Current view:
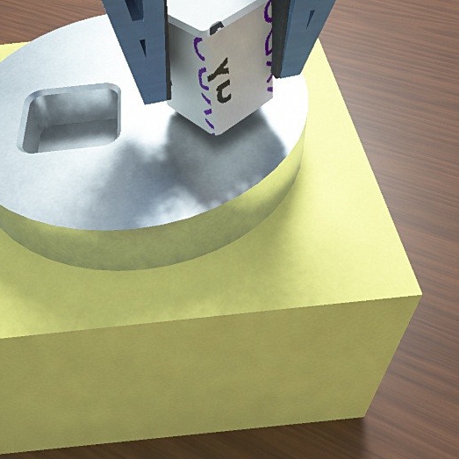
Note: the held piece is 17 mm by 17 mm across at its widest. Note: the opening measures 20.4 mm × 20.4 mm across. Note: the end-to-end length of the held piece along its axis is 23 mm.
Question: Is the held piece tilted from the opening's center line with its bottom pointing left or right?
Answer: Right
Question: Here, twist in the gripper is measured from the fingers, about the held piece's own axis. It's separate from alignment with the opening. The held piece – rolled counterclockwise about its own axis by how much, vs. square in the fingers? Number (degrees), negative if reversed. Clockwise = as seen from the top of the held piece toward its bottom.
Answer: 23
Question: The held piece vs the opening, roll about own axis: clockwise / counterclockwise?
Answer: Counterclockwise
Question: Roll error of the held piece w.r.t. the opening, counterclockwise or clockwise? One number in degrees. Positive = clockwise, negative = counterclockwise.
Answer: -36
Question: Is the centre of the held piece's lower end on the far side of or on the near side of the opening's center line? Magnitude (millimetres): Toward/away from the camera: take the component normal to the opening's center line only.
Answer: Near side, 6 mm
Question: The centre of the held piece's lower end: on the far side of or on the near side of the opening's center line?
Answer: Near side
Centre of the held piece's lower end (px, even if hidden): (219, 102)
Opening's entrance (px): (70, 116)
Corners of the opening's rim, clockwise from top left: (29, 93), (117, 83), (116, 141), (19, 151)
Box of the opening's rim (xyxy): [19, 83, 117, 151]
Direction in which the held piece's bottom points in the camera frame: [0.14, 0.60, 0.79]
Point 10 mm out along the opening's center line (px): (58, 76)
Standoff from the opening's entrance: 2 mm
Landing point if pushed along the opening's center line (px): (219, 109)
